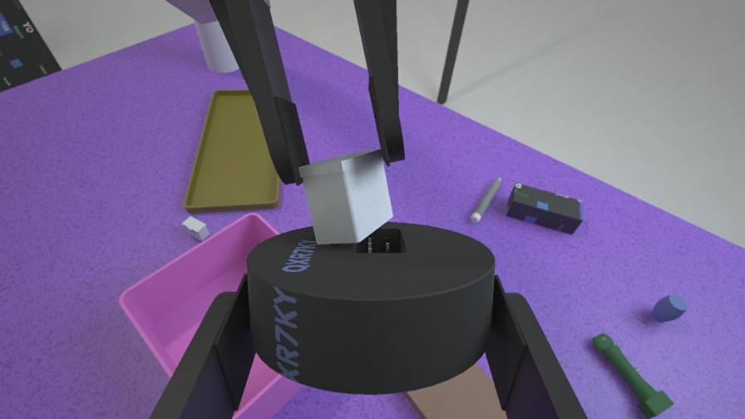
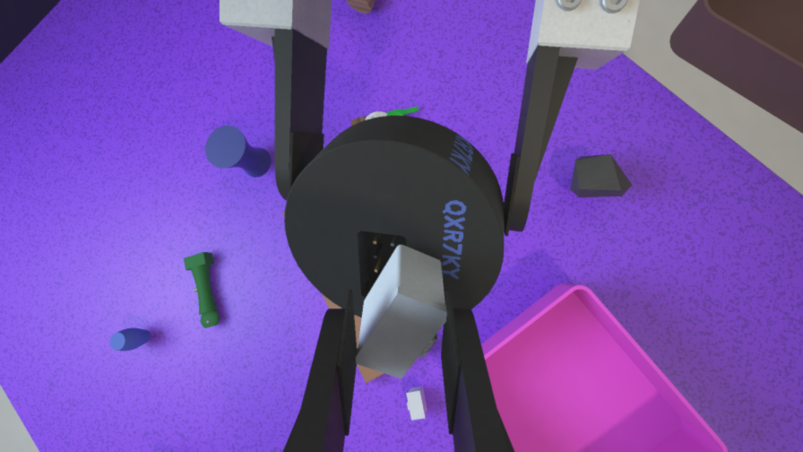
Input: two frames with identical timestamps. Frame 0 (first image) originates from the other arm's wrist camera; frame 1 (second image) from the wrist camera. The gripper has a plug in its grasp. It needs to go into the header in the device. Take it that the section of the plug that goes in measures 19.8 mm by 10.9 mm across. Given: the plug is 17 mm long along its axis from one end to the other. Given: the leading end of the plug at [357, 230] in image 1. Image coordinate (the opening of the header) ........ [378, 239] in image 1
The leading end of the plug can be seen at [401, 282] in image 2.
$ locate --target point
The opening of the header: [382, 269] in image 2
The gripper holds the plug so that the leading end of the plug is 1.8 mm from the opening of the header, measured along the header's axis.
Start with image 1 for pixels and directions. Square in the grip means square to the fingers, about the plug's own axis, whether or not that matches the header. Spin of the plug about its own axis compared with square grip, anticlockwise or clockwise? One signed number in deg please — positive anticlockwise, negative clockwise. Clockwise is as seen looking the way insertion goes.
-26

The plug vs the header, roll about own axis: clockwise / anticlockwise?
Clockwise

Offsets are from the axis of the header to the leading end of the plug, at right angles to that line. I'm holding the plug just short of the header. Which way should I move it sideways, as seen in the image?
Right.

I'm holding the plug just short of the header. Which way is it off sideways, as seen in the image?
Left.

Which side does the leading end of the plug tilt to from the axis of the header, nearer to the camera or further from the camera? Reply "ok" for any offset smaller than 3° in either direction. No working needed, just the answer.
ok

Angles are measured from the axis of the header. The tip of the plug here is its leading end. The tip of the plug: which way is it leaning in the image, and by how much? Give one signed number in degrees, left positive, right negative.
-11°

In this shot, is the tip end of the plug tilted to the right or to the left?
It's tilted to the right.

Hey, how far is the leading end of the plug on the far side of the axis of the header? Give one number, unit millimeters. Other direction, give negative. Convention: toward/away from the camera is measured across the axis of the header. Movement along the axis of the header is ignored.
1.7

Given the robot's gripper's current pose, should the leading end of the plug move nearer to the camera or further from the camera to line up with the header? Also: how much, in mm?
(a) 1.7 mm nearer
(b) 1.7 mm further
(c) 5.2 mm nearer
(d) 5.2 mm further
a
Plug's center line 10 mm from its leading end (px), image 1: [349, 188]
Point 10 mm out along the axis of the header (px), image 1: [379, 196]
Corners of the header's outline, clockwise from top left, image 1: [355, 228], [399, 228], [408, 253], [352, 253]
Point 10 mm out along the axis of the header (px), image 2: [371, 297]
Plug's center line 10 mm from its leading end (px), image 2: [400, 313]
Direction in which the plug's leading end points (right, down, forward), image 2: [0.00, -0.53, 0.85]
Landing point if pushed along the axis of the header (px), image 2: [402, 277]
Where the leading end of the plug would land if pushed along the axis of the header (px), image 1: [357, 237]

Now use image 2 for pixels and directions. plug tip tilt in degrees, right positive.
-10

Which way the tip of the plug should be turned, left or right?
It should be turned to the right.
